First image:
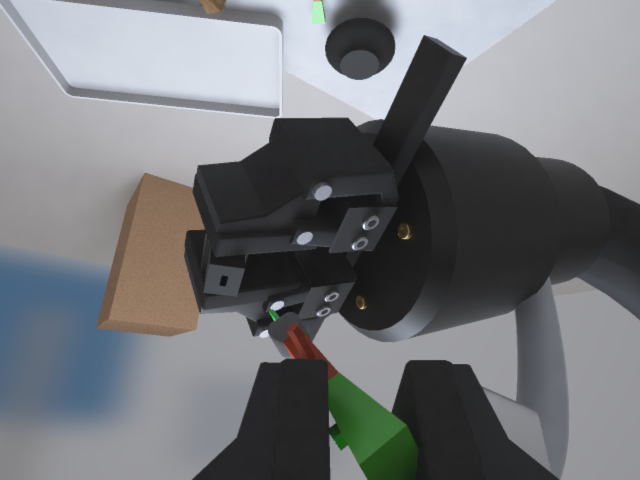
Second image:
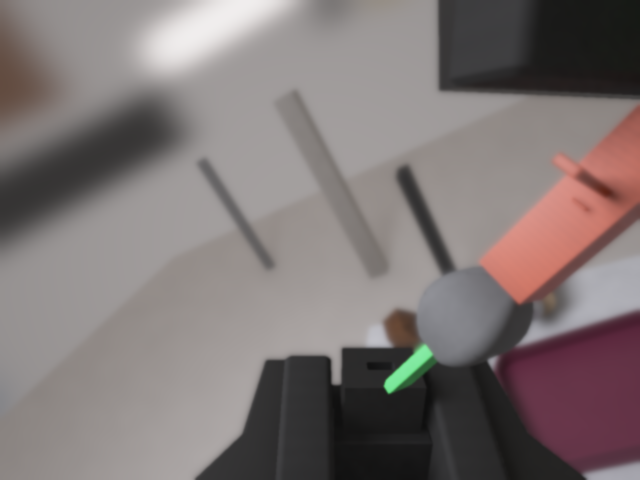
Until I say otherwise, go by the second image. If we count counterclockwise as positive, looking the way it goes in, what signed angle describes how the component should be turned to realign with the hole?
-36.4°
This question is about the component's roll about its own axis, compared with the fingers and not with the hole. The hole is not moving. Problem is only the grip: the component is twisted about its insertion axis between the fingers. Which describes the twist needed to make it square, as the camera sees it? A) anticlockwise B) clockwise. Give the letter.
B
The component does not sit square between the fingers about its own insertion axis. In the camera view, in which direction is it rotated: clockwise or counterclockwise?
Counterclockwise
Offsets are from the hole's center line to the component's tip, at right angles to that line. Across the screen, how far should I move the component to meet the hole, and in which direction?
1.8 mm to the left
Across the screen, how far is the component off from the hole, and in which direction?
1.8 mm to the right
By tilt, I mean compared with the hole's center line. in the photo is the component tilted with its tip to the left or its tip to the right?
left
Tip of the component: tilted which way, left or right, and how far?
32.3° to the left
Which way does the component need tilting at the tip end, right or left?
Right
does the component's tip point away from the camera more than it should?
yes
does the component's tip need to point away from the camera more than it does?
no
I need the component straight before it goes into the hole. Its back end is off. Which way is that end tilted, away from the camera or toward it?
Toward the camera.
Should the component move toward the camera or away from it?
away
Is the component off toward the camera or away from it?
toward
